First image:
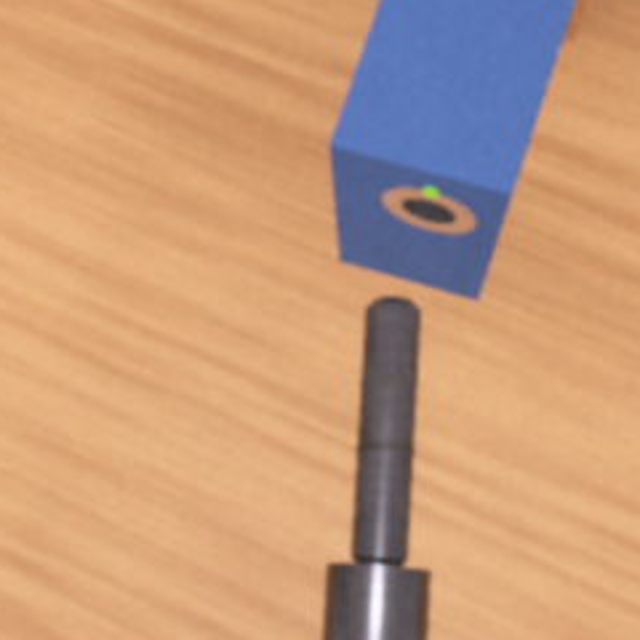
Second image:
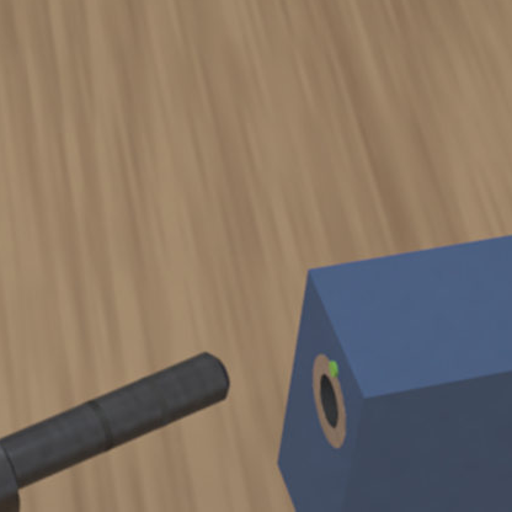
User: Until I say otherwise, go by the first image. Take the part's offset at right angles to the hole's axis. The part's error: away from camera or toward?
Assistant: Toward the camera.

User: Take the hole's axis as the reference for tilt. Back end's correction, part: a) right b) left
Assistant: b
